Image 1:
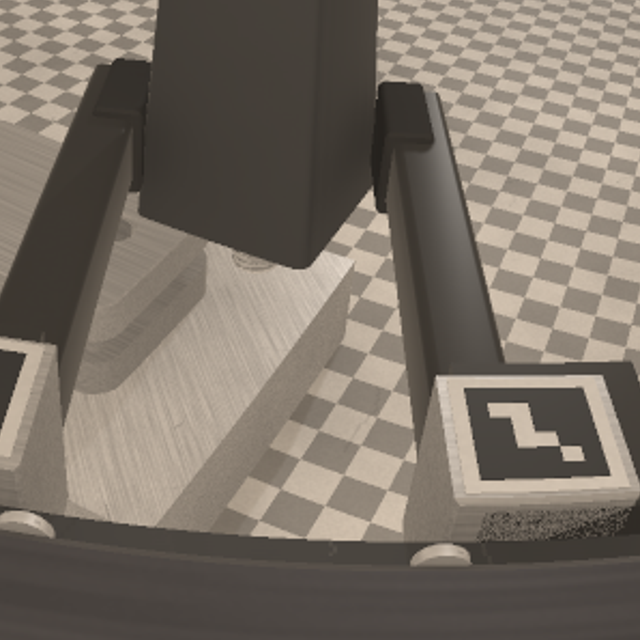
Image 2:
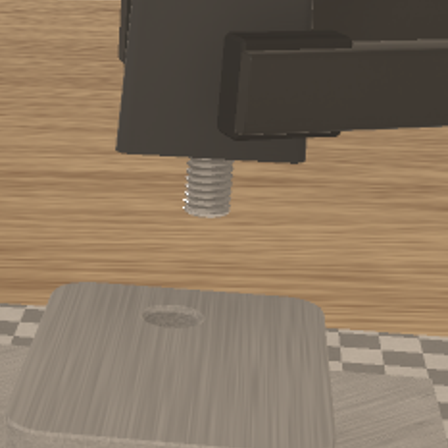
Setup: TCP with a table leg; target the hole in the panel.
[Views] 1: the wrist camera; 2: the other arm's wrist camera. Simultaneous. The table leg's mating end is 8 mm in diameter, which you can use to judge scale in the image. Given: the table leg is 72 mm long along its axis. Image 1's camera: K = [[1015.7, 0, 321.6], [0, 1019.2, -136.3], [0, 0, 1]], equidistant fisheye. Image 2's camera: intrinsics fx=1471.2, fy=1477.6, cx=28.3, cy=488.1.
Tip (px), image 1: (255, 260)
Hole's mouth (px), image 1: (110, 226)
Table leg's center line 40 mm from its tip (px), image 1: (268, 48)
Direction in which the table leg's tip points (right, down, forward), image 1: [-0.08, 0.97, 0.25]
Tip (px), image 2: (206, 211)
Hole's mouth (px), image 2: (172, 316)
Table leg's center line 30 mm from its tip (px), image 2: (221, 27)
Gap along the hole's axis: 7.5 mm
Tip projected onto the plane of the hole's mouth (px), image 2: (203, 253)
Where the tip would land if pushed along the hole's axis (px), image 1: (252, 294)

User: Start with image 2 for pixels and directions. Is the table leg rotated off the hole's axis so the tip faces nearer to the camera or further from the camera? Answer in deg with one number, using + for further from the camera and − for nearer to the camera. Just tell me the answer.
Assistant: 1

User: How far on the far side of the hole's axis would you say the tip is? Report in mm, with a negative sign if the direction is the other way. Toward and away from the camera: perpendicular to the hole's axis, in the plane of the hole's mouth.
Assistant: 31.6

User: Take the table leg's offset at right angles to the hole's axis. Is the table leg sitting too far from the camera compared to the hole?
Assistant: Yes

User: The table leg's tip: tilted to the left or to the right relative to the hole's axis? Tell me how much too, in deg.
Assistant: 0°
